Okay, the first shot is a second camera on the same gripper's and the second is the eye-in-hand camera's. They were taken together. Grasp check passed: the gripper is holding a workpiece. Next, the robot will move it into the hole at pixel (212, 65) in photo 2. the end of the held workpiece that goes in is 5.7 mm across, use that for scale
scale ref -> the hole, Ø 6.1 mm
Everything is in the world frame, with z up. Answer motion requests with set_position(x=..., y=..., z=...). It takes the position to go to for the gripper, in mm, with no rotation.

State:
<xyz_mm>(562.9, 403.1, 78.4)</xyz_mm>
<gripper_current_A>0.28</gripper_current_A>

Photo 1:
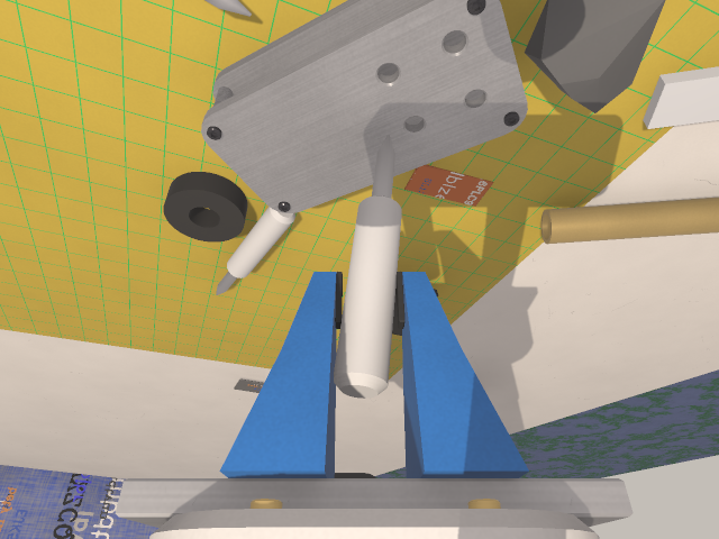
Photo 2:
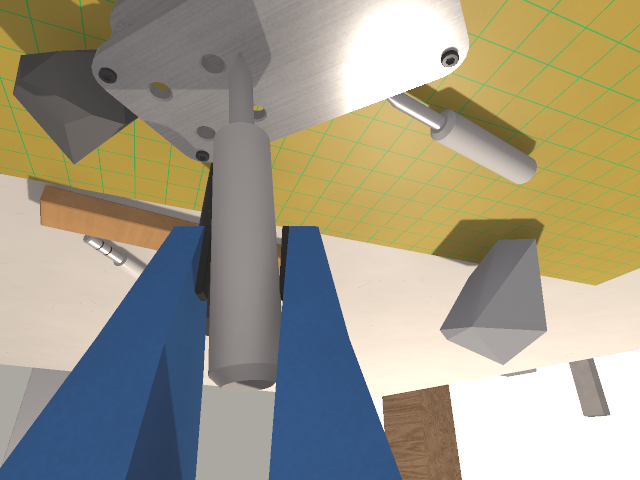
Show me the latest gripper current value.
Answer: 0.28 A
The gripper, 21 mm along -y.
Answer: set_position(x=562.9, y=382.1, z=78.4)
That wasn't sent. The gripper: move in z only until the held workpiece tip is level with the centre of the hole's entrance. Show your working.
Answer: Now at (562.9, 403.1, 78.4)
Move by (0.0, 0.0, -0.2)
x: 562.9 + 0.0 = 562.9
y: 403.1 + 0.0 = 403.1
z: 78.4 - 0.2 = 78.2
Final answer: set_position(x=562.9, y=403.1, z=78.2)
